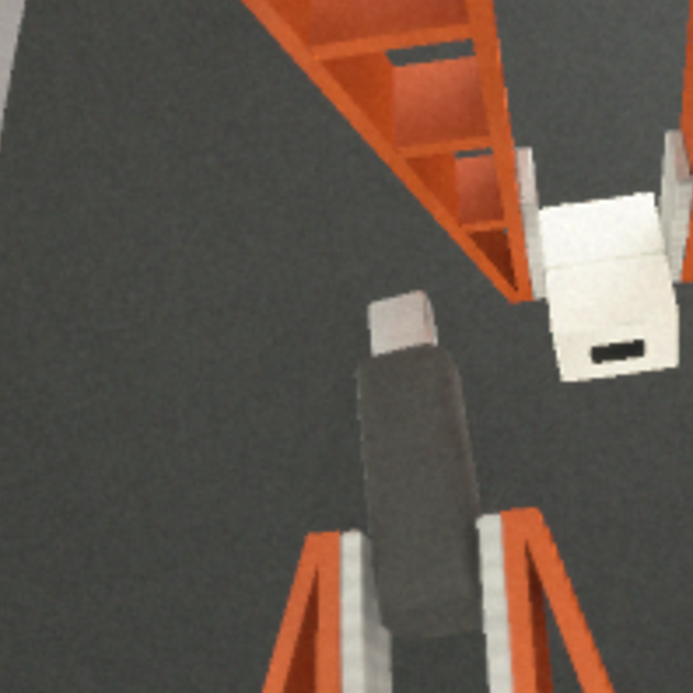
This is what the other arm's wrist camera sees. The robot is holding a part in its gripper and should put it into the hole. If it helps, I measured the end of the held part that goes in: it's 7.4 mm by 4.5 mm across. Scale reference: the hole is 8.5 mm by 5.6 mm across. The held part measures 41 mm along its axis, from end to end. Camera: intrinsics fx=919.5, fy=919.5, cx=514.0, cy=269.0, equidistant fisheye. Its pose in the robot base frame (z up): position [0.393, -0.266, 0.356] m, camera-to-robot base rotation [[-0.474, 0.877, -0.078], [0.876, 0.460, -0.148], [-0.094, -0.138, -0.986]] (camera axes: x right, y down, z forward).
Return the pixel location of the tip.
[400, 306]

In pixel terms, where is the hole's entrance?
[617, 351]

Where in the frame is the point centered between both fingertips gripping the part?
[430, 535]

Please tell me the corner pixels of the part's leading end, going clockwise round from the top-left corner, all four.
[366, 303], [423, 288], [433, 309], [378, 324]

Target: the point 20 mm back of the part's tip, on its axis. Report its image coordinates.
[417, 445]

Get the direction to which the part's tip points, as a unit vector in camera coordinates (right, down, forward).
[-0.17, -0.76, 0.63]

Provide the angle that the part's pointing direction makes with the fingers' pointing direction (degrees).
7°

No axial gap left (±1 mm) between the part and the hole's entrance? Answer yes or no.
No

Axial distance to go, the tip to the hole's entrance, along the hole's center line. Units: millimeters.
5.0 mm

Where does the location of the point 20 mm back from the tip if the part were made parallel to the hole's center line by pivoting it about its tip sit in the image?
[402, 452]

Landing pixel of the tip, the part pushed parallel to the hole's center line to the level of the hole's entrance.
[400, 274]

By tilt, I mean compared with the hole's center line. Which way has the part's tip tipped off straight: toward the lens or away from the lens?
Away from the lens, by 4°.

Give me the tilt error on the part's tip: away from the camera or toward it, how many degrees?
Away from the camera, 4°

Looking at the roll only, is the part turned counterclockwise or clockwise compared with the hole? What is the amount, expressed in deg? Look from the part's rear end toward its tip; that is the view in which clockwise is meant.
Unclear from this view: somewhere between 11° clockwise and 18° counterclockwise. I'd look again from closer, or from another side.

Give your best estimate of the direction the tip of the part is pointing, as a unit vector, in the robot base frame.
[-0.64, -0.59, -0.50]

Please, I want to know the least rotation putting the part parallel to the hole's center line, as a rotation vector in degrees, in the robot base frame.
[0, 4, -5]

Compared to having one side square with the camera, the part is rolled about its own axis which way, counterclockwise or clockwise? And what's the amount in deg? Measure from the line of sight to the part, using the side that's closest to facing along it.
Unclear from this view: somewhere between 11° clockwise and 17° counterclockwise. I'd look again from closer, or from another side.

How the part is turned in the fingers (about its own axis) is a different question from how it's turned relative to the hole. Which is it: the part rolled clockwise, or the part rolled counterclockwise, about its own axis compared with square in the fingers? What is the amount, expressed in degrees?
Unclear from this view: probably between 8° clockwise and 20° counterclockwise. I'd look again from closer, or from another side.

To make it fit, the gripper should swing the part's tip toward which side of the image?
Right

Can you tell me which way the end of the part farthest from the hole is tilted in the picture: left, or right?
Right

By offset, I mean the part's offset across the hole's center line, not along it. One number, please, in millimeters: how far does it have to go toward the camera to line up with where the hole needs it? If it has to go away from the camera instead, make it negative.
-25.3 mm

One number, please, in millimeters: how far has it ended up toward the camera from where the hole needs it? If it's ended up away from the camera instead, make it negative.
+25.3 mm

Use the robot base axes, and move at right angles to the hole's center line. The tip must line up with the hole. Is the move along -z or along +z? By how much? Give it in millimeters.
-z, 24.9 mm
